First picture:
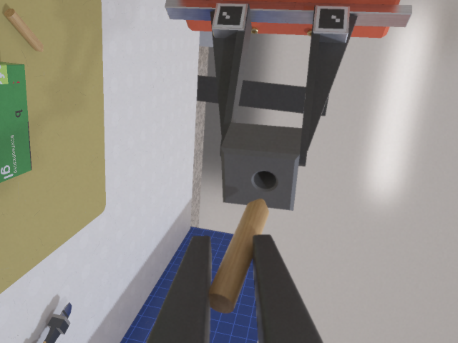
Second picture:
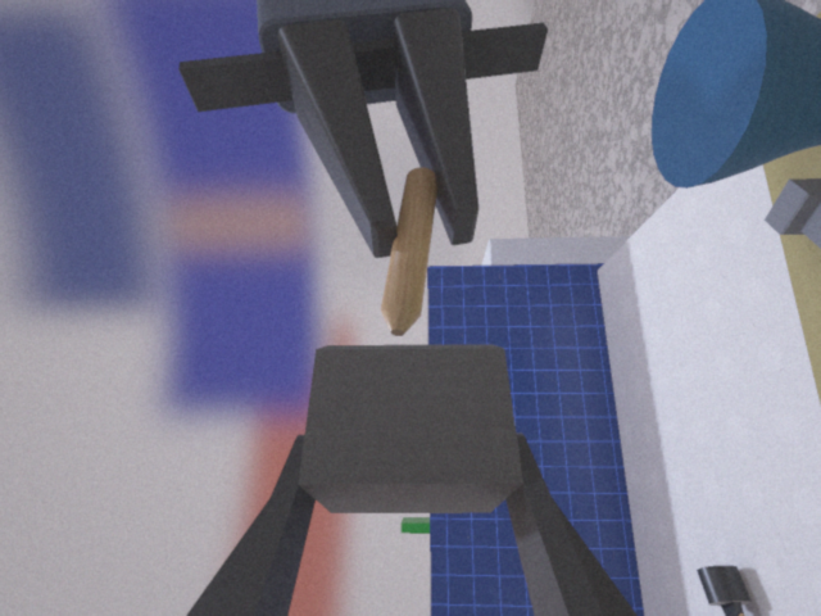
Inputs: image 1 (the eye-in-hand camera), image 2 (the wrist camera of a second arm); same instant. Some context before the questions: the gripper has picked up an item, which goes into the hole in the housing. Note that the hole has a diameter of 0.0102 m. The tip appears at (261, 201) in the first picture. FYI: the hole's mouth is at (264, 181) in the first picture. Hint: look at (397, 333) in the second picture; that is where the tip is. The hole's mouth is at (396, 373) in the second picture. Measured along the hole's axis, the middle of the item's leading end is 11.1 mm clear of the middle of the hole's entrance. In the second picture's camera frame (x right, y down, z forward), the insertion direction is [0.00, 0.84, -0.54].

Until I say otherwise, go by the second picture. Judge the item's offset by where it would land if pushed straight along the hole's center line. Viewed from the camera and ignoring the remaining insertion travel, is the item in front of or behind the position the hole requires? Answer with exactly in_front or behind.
behind

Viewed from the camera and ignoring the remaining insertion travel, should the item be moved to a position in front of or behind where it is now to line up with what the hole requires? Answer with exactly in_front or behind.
in_front

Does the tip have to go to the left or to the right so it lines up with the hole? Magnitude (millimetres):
0.1 mm left

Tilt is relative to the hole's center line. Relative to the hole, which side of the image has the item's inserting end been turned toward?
Left

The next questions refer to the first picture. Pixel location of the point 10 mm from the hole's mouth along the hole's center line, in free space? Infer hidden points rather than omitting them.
(261, 195)

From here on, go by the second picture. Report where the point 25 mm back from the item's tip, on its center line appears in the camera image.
(410, 249)

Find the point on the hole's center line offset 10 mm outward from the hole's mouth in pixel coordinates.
(396, 332)

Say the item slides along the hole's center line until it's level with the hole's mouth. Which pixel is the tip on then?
(396, 378)

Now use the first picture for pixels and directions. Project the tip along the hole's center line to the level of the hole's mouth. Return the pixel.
(264, 185)

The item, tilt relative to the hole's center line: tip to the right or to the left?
right

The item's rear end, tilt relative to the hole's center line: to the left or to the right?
left
